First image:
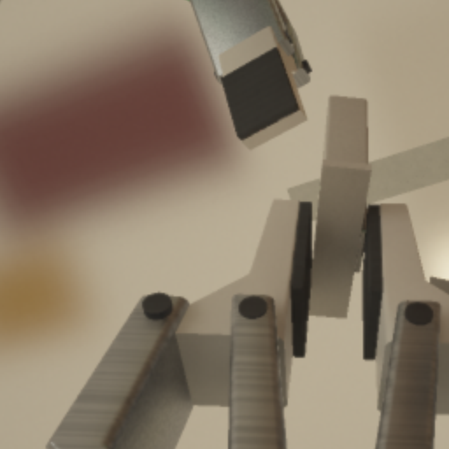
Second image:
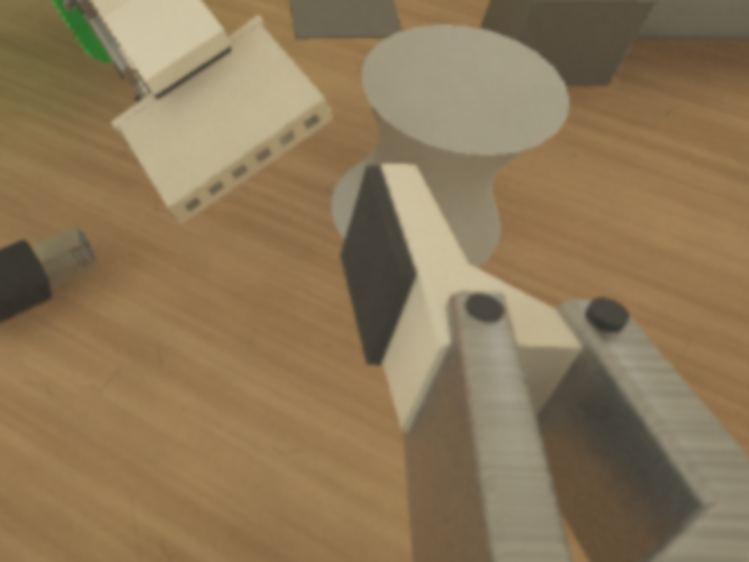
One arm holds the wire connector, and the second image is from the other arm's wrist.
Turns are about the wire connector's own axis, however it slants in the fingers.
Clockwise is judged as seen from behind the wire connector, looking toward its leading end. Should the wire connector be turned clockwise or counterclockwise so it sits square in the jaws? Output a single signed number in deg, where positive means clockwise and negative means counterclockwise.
-4

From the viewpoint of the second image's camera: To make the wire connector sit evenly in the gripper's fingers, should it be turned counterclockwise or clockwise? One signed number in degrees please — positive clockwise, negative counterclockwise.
4

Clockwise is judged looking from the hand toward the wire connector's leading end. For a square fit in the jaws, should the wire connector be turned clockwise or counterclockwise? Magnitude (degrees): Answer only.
Counterclockwise, 4 degrees

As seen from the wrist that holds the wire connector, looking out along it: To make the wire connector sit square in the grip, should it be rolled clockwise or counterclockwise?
Counterclockwise
